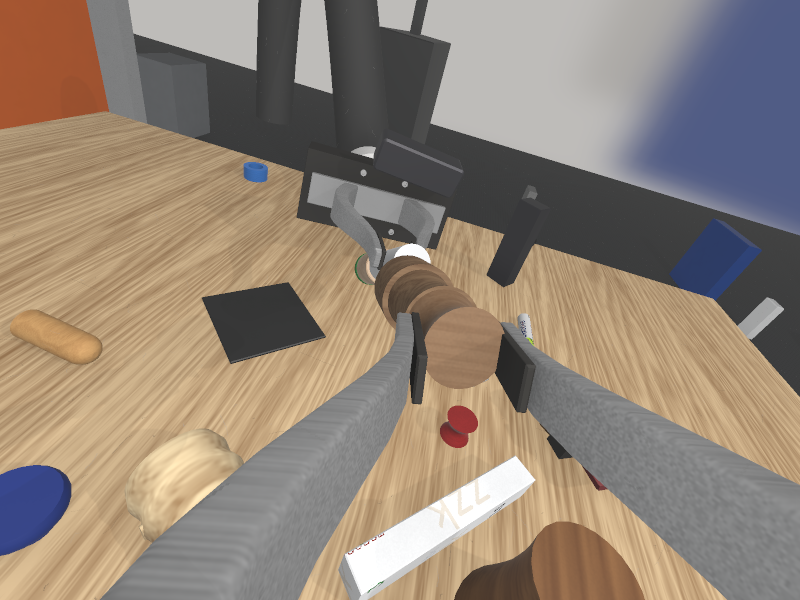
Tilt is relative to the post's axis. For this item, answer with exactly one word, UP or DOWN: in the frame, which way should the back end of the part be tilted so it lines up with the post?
UP
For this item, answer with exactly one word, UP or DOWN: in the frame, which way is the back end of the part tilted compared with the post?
DOWN
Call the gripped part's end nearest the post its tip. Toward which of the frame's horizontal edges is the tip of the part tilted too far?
Toward the top edge
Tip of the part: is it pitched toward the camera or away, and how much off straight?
Away, 6°
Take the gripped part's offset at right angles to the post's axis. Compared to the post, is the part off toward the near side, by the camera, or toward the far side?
Toward the near side, 9 mm.
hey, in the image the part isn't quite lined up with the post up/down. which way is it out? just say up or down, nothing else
down
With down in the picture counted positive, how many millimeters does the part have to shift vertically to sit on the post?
-11 mm
